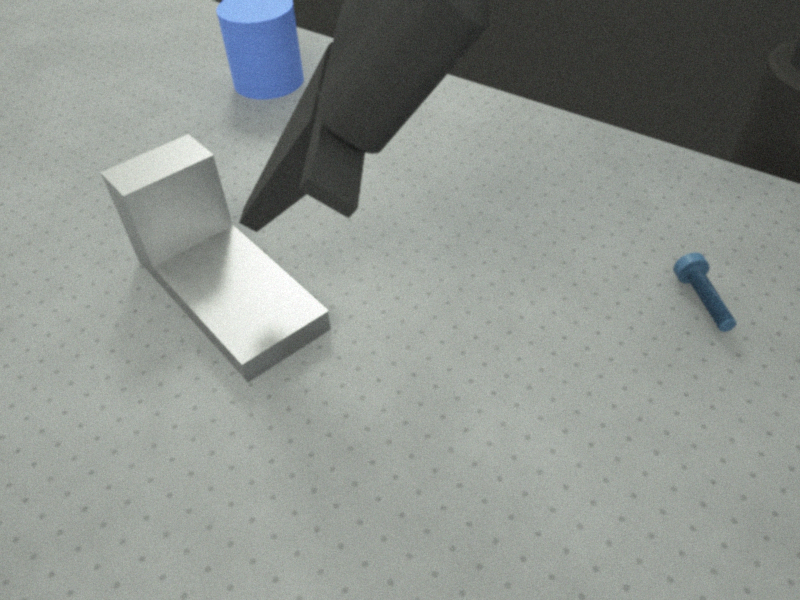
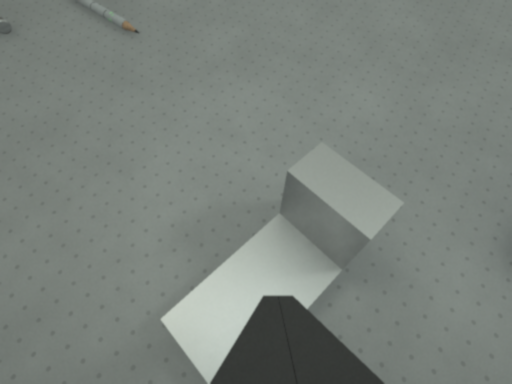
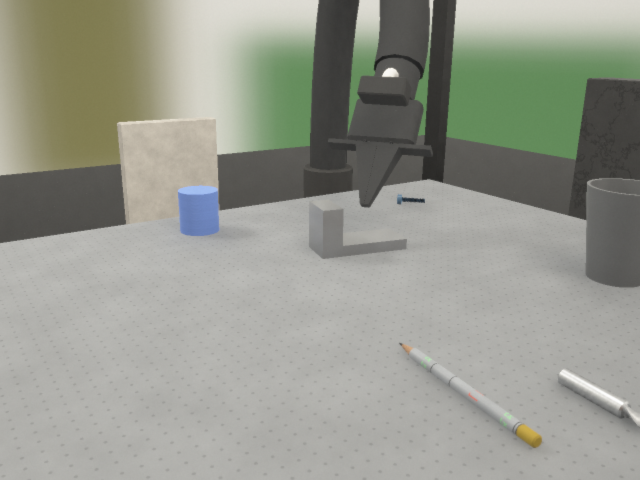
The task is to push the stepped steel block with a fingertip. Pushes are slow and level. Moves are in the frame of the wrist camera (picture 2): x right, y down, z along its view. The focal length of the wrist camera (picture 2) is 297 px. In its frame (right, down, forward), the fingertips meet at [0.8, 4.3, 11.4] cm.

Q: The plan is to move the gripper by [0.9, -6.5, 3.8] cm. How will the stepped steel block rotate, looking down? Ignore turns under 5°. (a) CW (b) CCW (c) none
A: a
